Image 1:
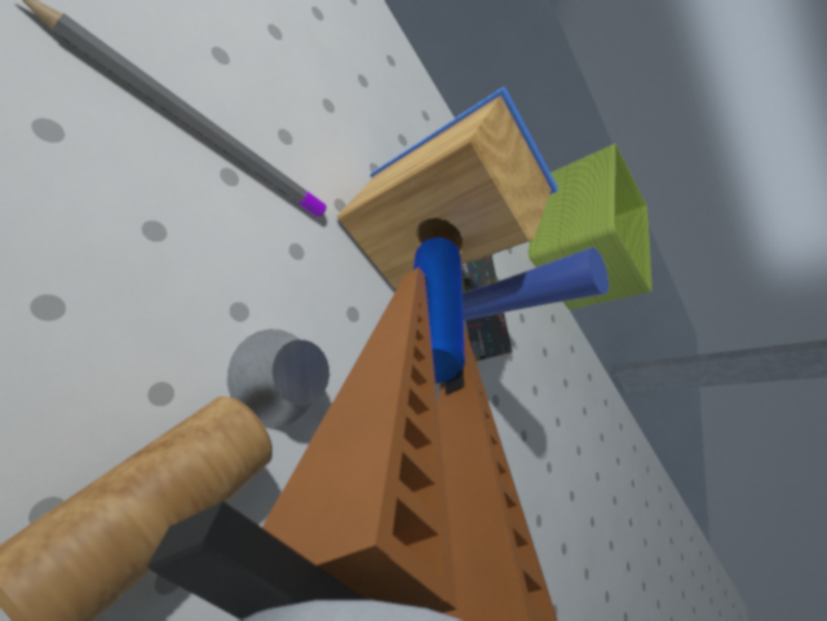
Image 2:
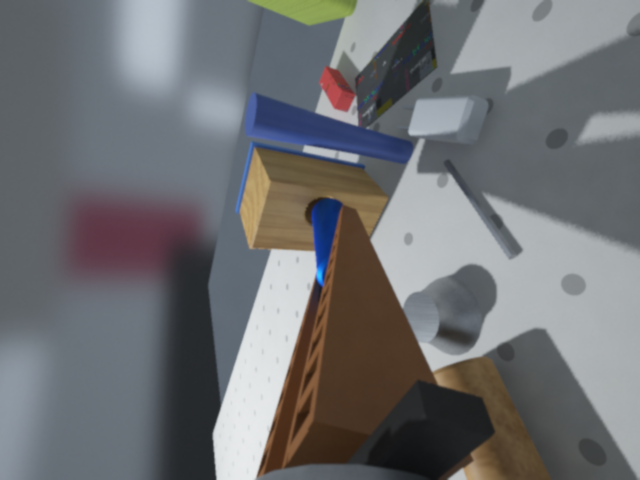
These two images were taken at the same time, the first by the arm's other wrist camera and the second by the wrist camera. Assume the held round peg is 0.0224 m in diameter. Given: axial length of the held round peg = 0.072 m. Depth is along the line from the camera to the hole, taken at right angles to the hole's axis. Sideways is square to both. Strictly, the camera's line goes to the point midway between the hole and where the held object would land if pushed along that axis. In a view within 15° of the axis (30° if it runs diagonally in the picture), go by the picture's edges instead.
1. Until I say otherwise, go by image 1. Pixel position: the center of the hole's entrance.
[439, 239]
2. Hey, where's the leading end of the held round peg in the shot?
[437, 256]
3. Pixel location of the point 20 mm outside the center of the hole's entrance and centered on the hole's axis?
[424, 264]
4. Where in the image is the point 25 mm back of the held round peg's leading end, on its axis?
[436, 286]
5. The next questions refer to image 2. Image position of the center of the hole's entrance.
[321, 212]
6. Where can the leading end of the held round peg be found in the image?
[328, 213]
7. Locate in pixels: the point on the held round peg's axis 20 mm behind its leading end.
[331, 226]
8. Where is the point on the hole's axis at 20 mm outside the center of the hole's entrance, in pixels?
[332, 229]
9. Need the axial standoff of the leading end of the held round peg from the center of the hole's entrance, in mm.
7.4
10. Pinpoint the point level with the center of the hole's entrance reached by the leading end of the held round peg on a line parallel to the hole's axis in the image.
[325, 207]
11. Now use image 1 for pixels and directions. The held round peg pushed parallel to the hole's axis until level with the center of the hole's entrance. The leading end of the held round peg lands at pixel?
[442, 247]
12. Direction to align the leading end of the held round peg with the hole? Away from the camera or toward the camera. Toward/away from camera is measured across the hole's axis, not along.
Toward
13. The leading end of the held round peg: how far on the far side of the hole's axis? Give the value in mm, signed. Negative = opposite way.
3.0
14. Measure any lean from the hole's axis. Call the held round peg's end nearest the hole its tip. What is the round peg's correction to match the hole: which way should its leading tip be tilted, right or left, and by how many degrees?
Right, 15 degrees
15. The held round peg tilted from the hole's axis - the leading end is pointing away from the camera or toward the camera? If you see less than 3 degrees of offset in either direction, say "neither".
Away
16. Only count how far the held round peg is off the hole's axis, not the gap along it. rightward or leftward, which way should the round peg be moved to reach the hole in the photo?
leftward
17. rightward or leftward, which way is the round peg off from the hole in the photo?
rightward
